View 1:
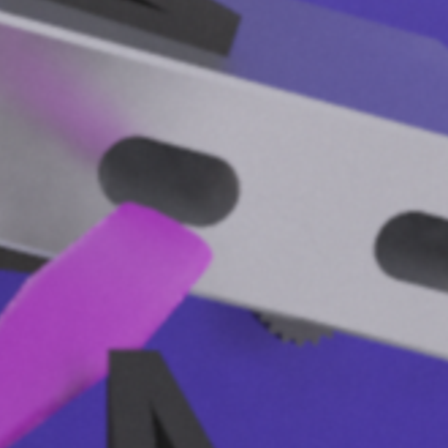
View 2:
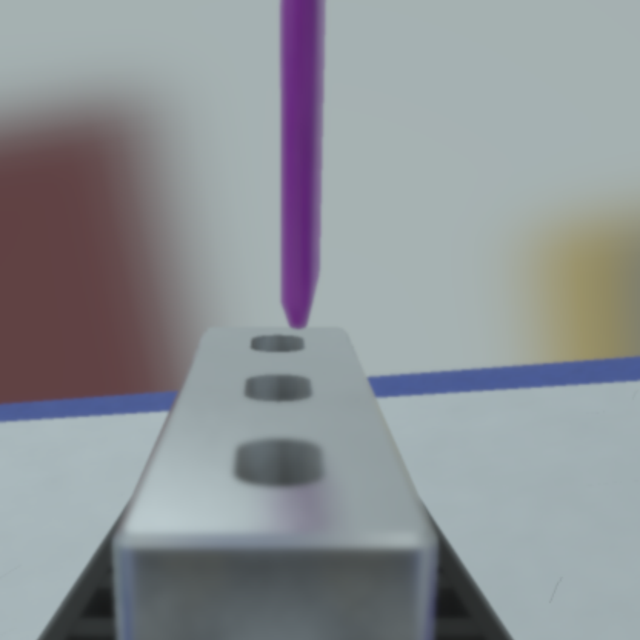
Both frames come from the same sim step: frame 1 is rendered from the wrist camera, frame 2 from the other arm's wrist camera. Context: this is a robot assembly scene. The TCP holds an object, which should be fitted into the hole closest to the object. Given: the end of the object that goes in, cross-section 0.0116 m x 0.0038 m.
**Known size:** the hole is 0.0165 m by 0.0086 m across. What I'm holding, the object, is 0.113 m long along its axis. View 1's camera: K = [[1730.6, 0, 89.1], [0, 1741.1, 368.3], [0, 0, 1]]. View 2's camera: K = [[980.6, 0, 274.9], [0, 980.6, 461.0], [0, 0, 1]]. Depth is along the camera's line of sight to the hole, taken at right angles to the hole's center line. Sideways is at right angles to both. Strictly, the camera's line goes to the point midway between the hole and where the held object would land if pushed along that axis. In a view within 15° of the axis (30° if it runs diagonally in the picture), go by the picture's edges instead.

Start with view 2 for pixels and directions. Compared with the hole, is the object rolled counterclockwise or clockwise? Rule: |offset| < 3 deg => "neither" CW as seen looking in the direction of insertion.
Clockwise
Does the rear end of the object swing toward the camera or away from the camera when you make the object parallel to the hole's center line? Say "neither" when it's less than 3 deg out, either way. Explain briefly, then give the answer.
If it were straight, the object would be seen about 82° from end-on
It's seen about 62° from end-on
Its rear end leans 82 - 62 = 20° toward the camera, so its leading end points away from the camera
So: Away
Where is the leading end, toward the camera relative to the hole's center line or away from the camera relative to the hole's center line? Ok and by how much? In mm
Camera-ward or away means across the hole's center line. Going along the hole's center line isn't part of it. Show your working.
View 2: leading end at (300, 315), hole at (278, 387)
View 1: leading end at (170, 230), hole at (169, 182)
Let g be the gap along the axis, d the offset away from view 2's camera, and s the offset to the right in view 2
s ≈ 2.8 mm
In view 2 it looks 9.0 mm out along the axis: 0.98 g + 0.21 d = 9.0
In view 1 it looks -1.8 mm across the axis (right is positive): 0.78 d - 0.63 s = -1.8
Solving: g = 9.2 mm, d = 0.0 mm
So: 0.0 mm
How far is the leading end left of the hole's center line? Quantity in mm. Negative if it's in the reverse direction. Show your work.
Leading end at (300, 315), hole at (278, 387)
Gap along the axis ≈ 9.2 mm
Pushed straight in, it lands at (299, 387)
Its miss has a component of 21.6 px right
Scale that way ≈ 7.8 px/mm
Offset = 21.6 / 7.8 = 2.8 mm
So: -2.8
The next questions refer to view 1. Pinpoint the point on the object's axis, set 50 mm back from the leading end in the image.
(39, 357)
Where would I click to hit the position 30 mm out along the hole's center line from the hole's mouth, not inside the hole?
(204, 271)
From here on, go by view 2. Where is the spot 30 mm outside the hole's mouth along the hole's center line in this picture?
(278, 141)
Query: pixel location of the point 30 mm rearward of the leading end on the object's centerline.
(303, 65)
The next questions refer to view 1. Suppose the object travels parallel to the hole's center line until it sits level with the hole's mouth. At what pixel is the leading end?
(161, 204)
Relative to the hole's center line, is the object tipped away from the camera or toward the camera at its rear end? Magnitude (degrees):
Toward, 12 deg
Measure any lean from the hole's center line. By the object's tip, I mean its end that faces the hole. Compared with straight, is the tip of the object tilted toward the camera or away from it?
The tip is tilted 12° away from the camera.
